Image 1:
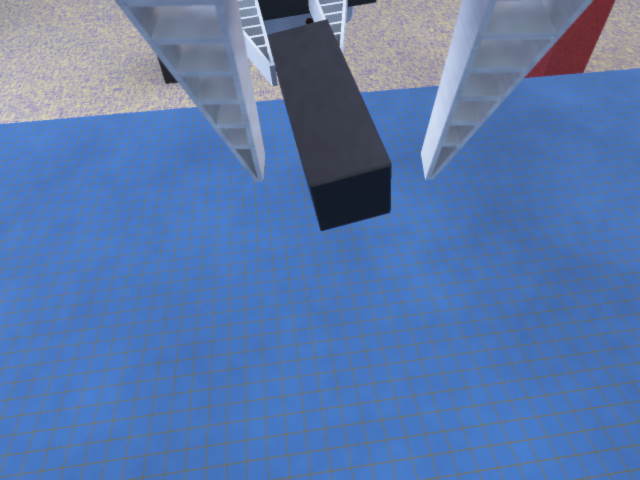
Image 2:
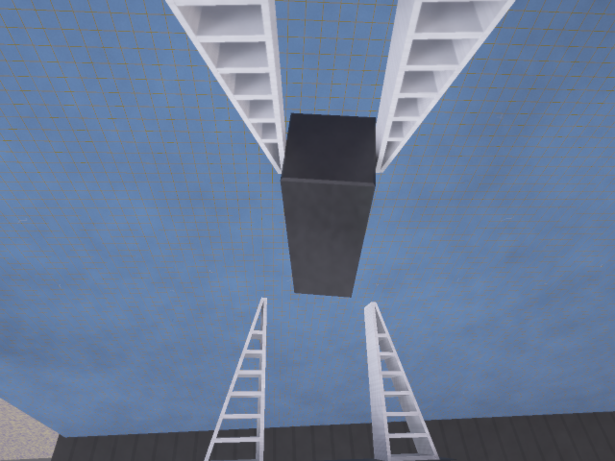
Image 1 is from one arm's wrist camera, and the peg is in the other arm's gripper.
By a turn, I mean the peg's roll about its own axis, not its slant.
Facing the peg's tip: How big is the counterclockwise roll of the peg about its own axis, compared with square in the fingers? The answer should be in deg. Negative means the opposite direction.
5
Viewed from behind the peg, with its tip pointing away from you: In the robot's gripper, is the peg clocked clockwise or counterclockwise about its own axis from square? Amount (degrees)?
5° clockwise
